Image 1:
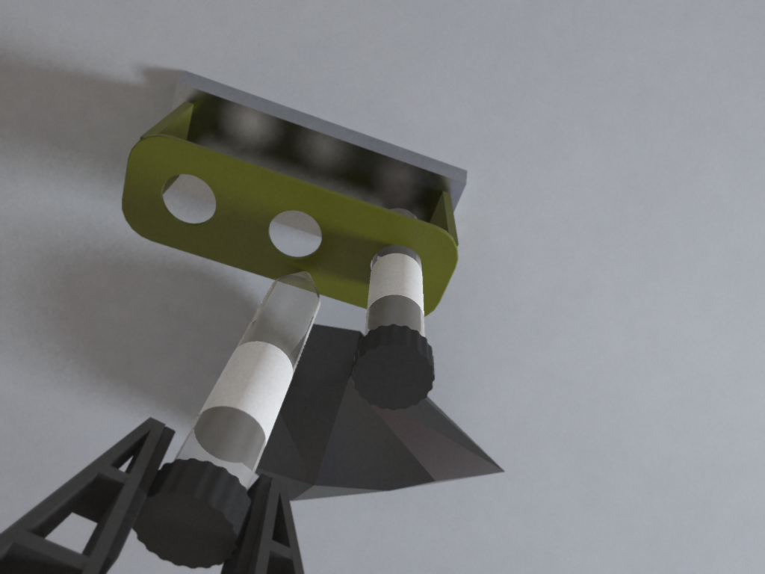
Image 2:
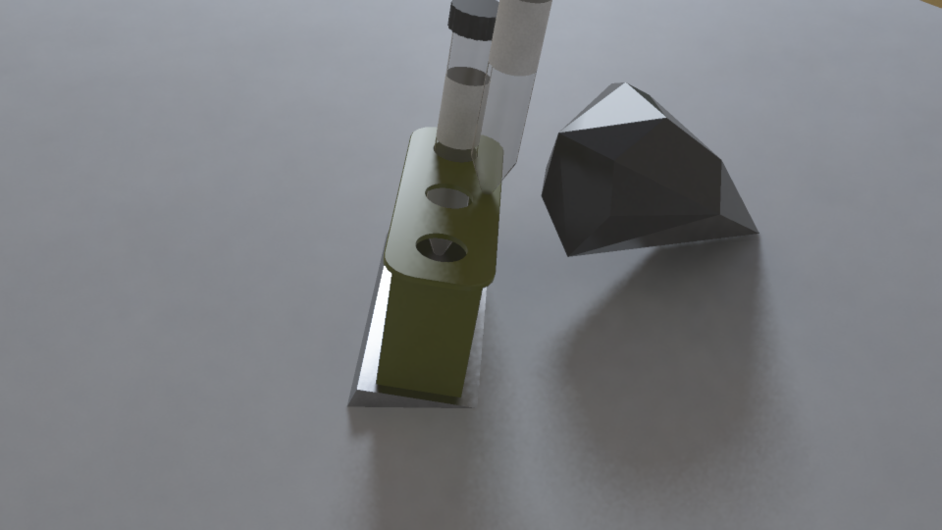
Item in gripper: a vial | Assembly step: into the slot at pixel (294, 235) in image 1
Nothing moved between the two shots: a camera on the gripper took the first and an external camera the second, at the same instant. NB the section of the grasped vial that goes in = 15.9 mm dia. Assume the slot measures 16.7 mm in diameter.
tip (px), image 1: [304, 276]
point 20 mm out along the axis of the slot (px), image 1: [284, 265]
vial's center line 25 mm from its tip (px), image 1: [285, 317]
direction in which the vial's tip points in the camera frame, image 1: [0.11, -0.47, 0.87]
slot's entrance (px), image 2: [449, 195]
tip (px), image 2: [486, 191]
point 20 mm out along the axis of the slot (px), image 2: [457, 143]
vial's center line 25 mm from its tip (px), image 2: [499, 129]
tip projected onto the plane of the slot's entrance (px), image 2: [486, 192]
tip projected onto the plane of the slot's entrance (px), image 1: [304, 276]

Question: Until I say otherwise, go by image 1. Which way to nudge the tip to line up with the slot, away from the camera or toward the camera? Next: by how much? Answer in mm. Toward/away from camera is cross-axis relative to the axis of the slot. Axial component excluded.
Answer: toward, 12.7 mm

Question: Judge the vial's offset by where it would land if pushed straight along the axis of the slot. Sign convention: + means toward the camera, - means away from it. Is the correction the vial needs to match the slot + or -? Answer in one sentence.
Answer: The correction is +.

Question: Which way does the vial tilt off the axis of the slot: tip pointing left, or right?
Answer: right

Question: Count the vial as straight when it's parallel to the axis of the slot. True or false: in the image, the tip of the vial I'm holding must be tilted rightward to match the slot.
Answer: False
